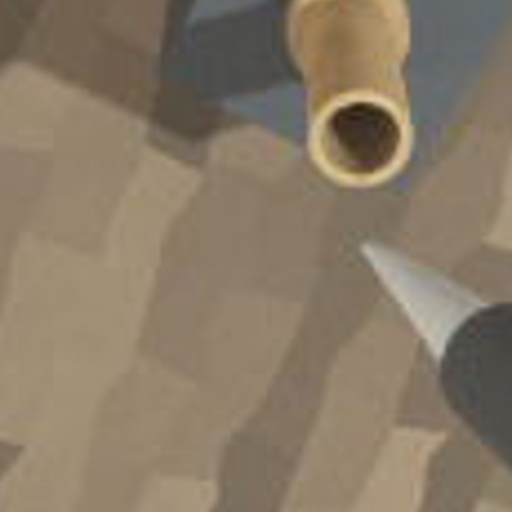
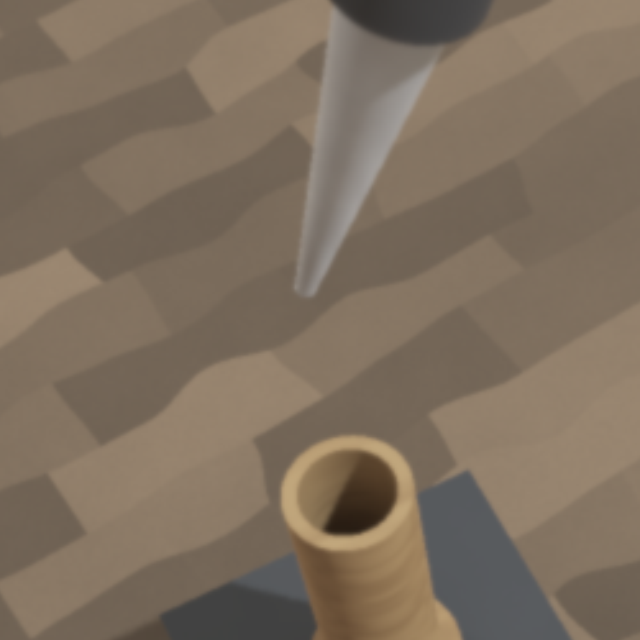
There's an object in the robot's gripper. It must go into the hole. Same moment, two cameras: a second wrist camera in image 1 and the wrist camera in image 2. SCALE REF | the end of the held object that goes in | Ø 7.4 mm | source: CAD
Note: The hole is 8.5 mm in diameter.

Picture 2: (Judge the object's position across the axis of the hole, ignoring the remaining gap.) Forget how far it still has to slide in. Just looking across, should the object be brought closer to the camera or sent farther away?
closer

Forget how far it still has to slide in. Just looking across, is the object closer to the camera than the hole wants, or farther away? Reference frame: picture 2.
farther away

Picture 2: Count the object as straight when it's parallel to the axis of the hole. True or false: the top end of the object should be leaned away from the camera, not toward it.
True

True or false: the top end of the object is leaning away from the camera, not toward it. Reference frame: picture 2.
False

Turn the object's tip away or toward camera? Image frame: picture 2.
toward

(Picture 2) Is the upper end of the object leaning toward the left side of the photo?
No

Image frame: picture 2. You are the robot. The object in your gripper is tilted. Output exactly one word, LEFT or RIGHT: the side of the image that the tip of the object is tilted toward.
LEFT
